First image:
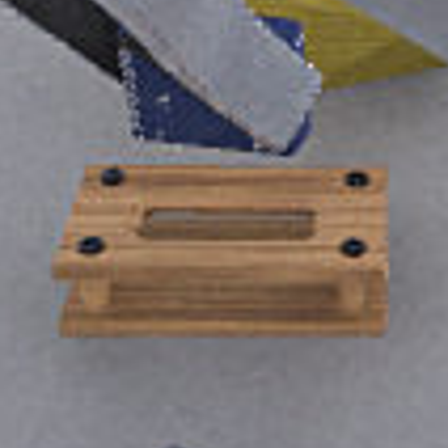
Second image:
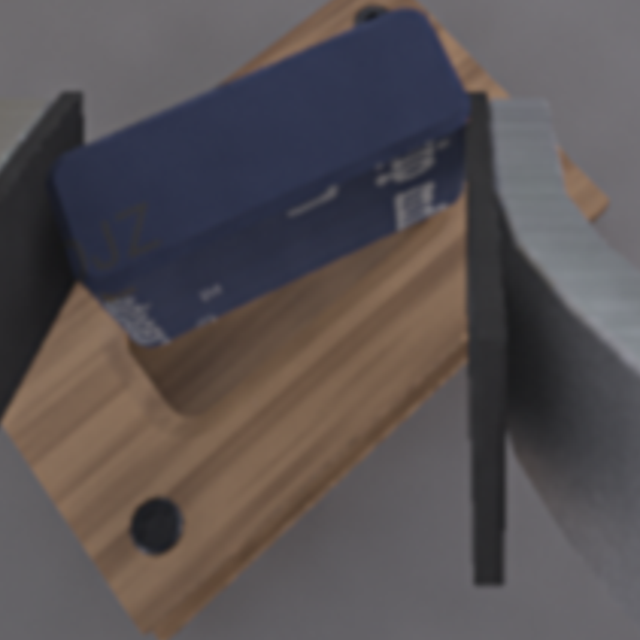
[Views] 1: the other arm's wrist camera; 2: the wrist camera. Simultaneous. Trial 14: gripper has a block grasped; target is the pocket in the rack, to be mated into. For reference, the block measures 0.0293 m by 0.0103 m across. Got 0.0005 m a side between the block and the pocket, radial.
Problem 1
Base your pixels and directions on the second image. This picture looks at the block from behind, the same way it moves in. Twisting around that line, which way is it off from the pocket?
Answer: Clockwise.
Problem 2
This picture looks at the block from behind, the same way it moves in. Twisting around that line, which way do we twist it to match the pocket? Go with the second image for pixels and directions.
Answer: Counterclockwise.
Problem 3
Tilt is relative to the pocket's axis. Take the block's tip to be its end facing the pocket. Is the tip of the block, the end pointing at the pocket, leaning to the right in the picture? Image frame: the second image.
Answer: Yes
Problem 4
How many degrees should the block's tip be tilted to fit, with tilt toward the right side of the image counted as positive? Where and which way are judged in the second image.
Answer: -2°
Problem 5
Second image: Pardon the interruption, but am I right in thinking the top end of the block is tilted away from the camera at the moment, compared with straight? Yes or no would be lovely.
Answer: No
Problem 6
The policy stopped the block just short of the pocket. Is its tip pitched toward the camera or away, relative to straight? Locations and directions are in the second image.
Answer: Its tip is pitched away from the camera.
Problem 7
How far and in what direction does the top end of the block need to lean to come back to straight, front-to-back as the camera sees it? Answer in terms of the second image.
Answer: 3° away from the camera
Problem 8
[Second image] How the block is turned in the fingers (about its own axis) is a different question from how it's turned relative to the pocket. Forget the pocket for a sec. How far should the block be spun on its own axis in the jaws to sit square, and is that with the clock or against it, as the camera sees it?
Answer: 26 degrees with the clock
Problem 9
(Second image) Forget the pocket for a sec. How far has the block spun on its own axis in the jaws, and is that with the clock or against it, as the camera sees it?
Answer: 26 degrees against the clock
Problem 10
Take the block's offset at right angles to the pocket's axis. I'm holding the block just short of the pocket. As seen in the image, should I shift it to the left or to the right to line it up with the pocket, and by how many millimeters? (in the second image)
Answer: To the left, 1 mm
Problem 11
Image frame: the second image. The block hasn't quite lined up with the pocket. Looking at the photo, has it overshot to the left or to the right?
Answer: It has overshot to the right.
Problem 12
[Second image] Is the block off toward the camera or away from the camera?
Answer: toward the camera
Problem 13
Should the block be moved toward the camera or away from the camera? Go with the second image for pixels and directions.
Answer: away from the camera
